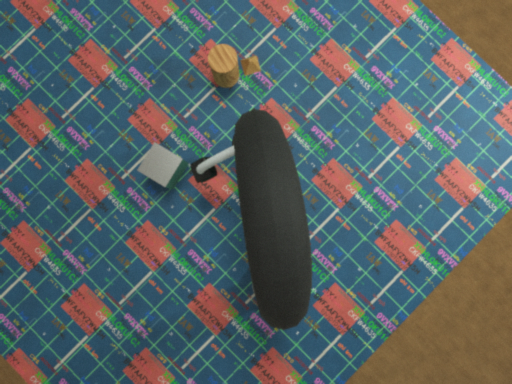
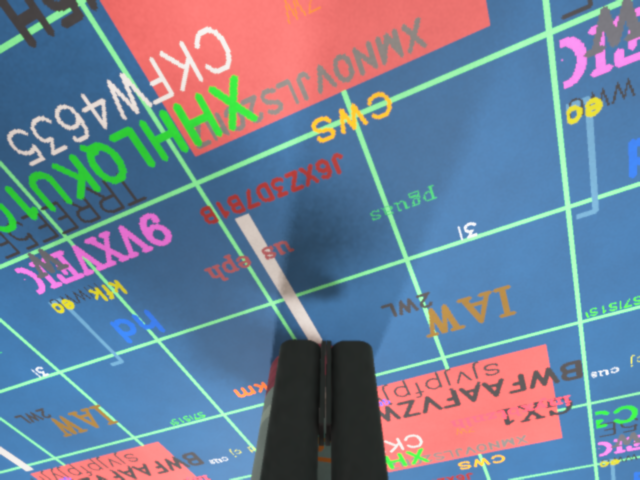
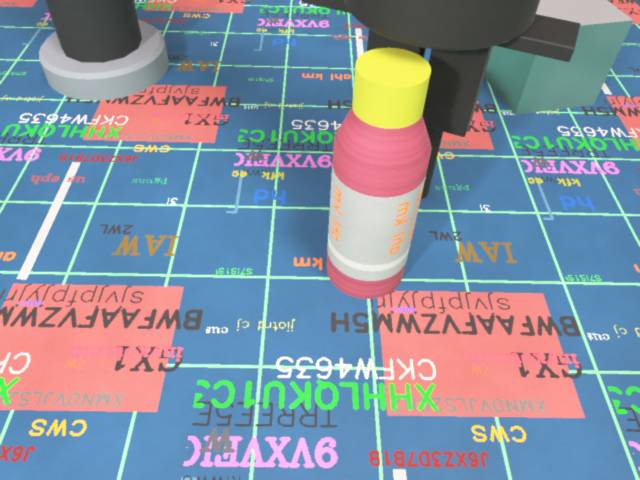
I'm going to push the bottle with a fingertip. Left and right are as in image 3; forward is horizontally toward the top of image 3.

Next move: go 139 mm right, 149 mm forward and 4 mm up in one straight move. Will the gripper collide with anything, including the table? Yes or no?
Yes
